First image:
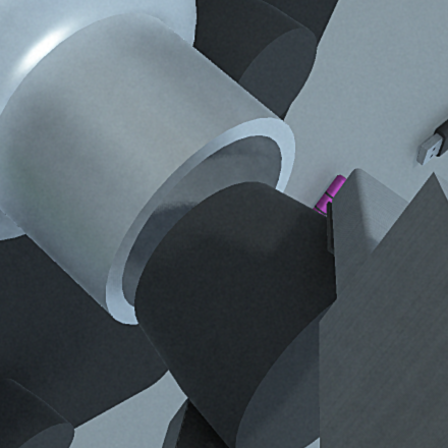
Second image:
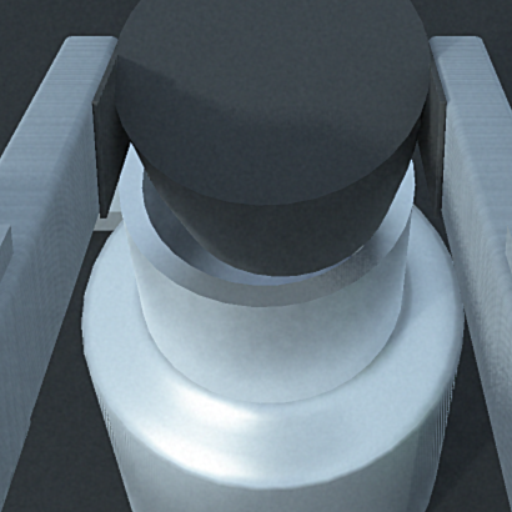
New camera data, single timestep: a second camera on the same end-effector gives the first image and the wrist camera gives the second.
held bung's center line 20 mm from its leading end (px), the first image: (304, 347)
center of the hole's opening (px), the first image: (205, 225)
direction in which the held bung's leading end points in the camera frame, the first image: [-0.69, -0.62, 0.39]
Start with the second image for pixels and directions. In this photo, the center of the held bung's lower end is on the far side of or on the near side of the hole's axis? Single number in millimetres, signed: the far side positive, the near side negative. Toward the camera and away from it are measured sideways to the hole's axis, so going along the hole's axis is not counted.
-4
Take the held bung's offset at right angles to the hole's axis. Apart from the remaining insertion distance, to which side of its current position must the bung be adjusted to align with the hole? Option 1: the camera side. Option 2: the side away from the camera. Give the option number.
2
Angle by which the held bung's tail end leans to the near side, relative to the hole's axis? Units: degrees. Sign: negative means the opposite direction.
7.5
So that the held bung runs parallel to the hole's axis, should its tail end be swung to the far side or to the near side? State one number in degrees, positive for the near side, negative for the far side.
-7.5
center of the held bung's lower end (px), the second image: (284, 173)
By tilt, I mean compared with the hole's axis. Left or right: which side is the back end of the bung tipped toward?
Left
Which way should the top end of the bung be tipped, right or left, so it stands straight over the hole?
It should be tipped right.
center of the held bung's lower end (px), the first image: (211, 262)
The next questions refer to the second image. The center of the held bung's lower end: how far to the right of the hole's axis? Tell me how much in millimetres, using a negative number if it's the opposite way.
2
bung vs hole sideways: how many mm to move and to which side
2 mm, left
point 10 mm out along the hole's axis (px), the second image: (264, 130)
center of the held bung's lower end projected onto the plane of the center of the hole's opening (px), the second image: (284, 199)
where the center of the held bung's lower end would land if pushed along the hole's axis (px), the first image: (184, 237)
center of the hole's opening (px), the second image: (266, 176)
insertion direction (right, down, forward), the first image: [-0.72, -0.64, 0.26]
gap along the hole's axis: 6 mm
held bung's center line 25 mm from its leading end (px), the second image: (270, 64)
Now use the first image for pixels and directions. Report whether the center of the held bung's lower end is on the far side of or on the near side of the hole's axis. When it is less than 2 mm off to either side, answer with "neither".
near side
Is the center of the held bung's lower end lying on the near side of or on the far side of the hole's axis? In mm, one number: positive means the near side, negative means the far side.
3
